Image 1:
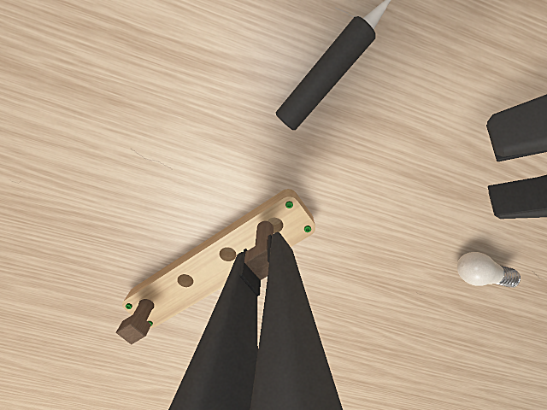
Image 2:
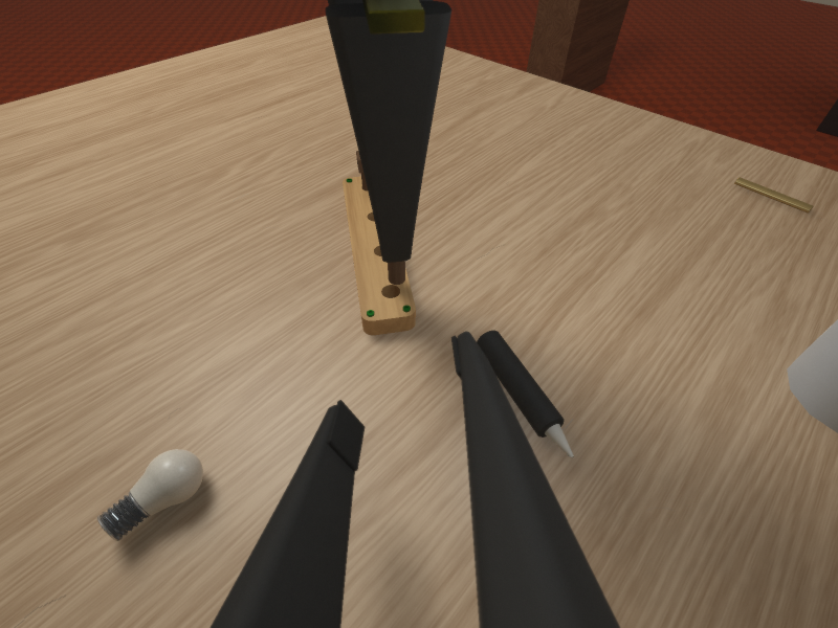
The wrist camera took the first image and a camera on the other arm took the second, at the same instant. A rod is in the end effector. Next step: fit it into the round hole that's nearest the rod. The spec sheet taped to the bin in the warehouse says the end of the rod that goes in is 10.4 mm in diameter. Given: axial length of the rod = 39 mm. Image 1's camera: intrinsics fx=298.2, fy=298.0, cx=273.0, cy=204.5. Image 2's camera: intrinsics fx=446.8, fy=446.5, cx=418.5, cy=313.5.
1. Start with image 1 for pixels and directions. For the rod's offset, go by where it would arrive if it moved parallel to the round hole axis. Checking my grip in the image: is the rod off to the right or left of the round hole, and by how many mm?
Left, 5.8 mm

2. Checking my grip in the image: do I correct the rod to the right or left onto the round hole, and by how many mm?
Right, 5.8 mm

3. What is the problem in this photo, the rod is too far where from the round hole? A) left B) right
A

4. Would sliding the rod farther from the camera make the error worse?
No

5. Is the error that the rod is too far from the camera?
No
